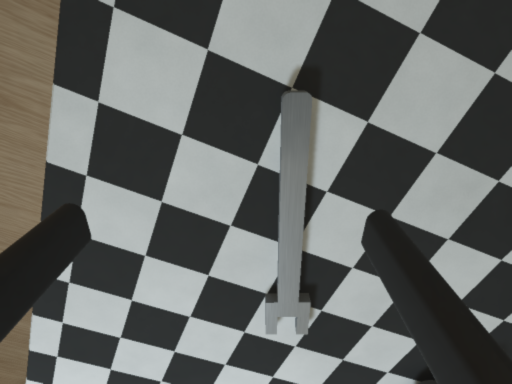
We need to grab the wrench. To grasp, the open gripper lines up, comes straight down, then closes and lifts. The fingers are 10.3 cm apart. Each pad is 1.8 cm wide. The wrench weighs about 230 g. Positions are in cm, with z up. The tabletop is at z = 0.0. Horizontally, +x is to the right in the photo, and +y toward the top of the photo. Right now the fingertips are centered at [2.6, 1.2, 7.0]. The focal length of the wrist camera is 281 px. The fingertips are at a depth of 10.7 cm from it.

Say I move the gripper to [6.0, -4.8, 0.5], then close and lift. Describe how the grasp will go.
It's held firmly, and lifts cleanly.

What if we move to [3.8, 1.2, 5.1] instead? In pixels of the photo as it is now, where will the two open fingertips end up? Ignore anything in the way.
[140, 199] and [374, 203]

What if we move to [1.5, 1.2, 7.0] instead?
[61, 222] and [332, 227]
